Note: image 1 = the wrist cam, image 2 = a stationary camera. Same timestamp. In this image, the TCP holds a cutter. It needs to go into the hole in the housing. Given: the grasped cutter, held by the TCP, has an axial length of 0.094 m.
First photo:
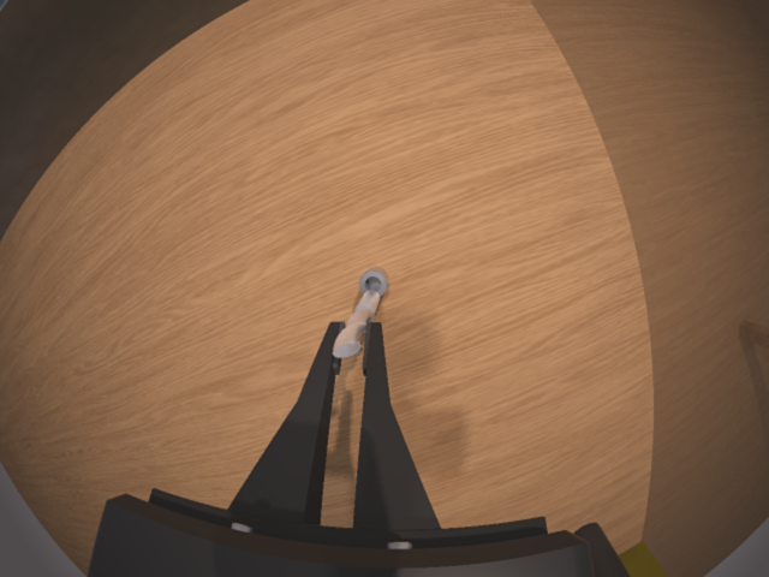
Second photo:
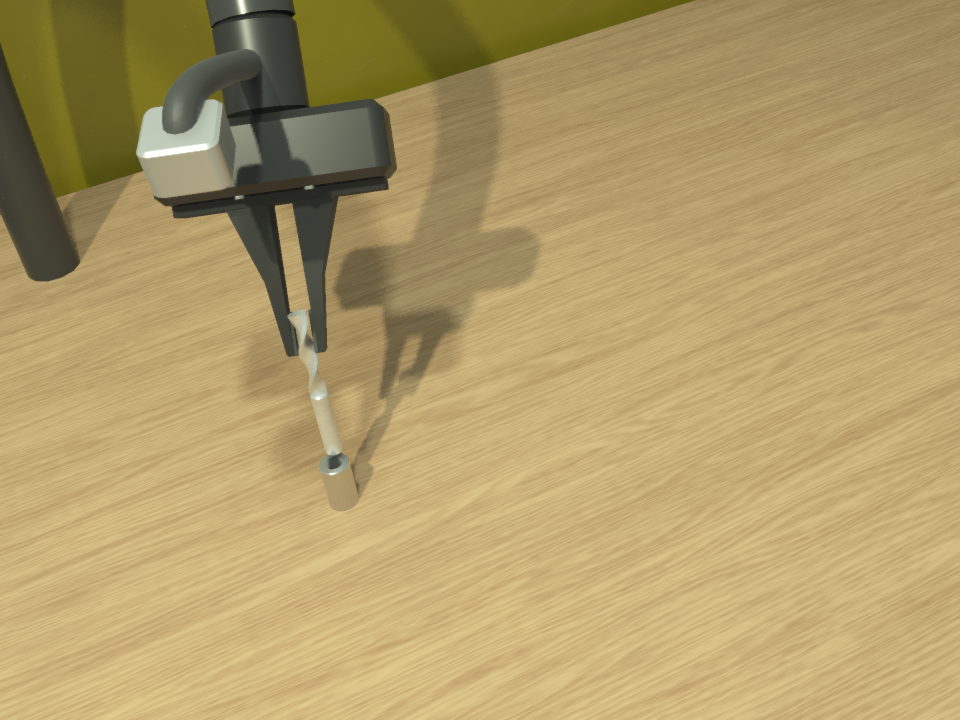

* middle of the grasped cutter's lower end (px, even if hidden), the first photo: (371, 297)
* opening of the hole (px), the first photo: (372, 284)
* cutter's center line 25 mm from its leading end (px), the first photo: (367, 306)
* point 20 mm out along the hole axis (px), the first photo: (369, 289)
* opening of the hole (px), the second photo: (333, 462)
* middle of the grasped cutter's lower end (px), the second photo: (334, 450)
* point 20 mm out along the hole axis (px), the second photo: (326, 436)
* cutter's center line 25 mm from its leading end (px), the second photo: (325, 416)
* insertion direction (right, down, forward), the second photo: [0.12, 0.78, 0.62]
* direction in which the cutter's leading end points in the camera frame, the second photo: [0.12, 0.78, 0.62]
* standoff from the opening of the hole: 2 mm
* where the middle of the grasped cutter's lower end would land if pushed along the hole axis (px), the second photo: (335, 453)
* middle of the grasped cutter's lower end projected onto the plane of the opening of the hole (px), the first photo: (371, 297)
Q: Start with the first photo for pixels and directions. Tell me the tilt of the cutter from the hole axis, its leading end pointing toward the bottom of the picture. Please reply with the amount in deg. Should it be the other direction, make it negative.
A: 0
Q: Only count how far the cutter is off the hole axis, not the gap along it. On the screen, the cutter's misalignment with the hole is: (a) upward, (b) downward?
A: (b) downward
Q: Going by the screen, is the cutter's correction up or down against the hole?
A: The correction is up on the screen.
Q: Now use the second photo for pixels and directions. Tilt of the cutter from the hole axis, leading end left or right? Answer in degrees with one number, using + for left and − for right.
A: 0
